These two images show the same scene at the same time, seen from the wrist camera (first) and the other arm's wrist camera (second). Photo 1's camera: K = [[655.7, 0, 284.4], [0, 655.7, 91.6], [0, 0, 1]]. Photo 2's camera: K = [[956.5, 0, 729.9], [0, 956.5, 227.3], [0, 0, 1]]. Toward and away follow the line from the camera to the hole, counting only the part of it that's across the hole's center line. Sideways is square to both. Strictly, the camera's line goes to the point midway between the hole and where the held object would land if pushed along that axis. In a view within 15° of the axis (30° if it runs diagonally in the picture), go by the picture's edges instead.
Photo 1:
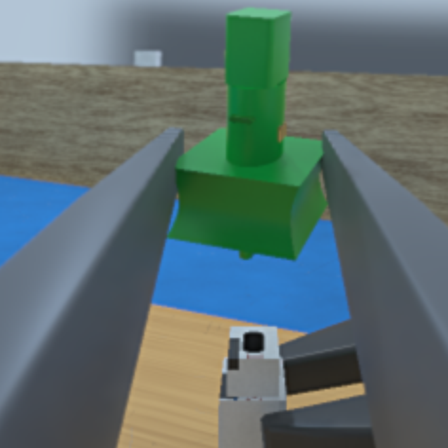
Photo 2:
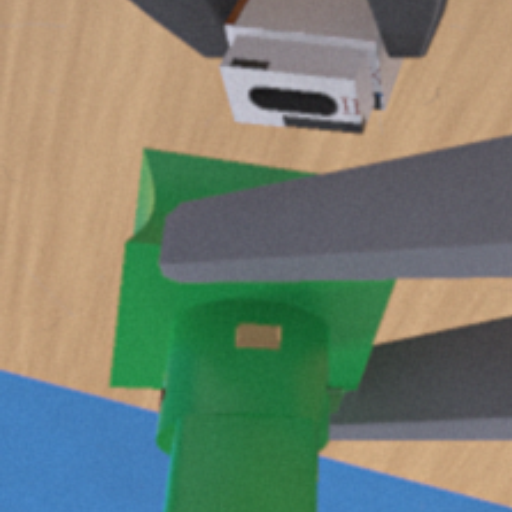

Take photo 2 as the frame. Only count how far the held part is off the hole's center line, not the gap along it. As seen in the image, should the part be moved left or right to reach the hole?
Left
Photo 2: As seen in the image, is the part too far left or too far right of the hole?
Too far right
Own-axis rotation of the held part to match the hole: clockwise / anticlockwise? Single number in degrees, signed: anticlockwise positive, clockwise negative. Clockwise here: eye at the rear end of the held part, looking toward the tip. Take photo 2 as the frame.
18.2
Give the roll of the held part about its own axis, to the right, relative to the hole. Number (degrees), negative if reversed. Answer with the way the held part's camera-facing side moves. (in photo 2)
18.2
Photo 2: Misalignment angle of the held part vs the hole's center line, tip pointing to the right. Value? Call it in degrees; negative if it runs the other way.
-12.5
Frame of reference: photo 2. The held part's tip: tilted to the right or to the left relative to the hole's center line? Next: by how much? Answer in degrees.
12.5° left
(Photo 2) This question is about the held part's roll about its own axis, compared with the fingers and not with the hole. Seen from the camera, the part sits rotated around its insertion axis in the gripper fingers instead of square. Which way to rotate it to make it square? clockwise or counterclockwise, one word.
counterclockwise
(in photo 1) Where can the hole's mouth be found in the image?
(253, 341)
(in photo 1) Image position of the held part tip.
(251, 248)
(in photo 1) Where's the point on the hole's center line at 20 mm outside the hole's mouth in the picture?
(255, 250)
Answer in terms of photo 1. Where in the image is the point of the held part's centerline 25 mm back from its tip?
(255, 139)
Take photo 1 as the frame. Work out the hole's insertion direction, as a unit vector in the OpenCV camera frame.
[-0.02, 1.00, -0.01]
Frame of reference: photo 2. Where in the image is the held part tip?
(262, 204)
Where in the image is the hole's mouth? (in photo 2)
(293, 101)
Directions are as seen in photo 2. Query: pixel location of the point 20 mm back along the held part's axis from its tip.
(254, 317)
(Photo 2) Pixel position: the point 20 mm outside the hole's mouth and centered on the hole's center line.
(250, 194)
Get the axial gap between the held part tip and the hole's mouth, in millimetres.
21
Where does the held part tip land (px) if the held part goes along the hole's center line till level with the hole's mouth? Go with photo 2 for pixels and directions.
(306, 106)
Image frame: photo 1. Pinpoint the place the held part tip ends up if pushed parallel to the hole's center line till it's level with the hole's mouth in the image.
(249, 344)
